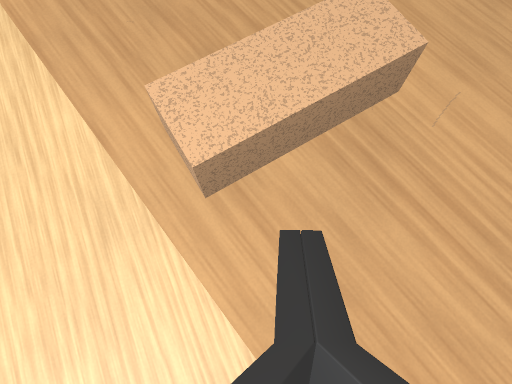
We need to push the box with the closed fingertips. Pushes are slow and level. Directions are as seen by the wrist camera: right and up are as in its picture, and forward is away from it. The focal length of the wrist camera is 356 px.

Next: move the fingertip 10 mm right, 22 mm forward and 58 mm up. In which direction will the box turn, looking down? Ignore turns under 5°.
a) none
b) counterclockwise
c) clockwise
b
